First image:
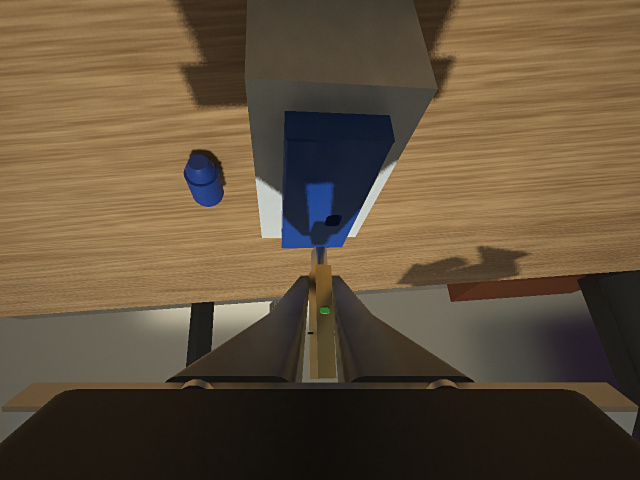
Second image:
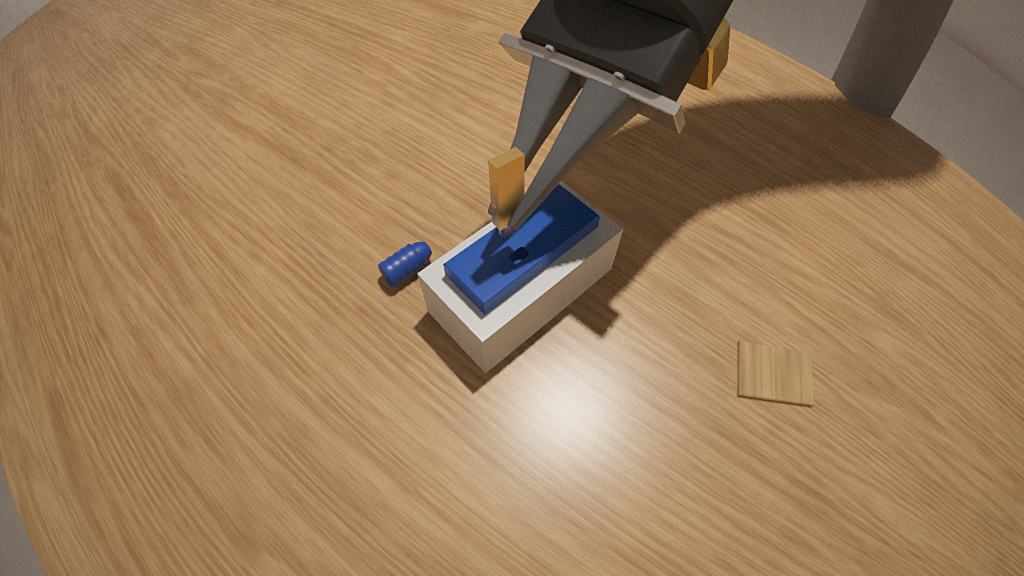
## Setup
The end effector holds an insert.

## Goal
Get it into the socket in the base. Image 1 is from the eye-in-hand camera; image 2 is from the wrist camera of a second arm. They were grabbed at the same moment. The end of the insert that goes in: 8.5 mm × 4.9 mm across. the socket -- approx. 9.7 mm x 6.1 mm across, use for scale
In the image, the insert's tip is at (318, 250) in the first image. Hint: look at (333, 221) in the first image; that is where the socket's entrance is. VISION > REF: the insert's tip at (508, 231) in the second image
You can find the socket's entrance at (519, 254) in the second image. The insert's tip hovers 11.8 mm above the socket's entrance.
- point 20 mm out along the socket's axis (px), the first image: (337, 270)
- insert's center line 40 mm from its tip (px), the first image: (322, 366)
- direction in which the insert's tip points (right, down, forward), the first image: [-0.03, -0.92, 0.39]
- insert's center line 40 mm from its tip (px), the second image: (506, 164)
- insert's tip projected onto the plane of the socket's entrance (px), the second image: (508, 247)
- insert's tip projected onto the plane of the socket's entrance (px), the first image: (316, 221)
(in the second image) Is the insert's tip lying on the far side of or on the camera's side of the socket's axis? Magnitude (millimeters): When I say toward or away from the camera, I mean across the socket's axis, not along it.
far side, 4.3 mm
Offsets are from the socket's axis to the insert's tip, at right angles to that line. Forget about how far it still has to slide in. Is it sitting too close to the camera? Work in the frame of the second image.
No
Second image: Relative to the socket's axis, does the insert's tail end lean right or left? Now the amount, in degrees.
left, 1°
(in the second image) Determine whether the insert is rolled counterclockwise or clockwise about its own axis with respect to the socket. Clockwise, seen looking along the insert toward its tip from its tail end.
clockwise
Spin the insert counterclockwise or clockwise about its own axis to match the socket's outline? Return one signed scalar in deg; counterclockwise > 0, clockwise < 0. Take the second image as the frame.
6
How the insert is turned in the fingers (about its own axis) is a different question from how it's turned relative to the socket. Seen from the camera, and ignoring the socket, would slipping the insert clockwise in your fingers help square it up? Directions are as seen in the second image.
No
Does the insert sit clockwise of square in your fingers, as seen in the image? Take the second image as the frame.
Yes
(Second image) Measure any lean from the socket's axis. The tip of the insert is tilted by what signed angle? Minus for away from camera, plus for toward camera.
+2°
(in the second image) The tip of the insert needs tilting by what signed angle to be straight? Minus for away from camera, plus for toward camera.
-2°
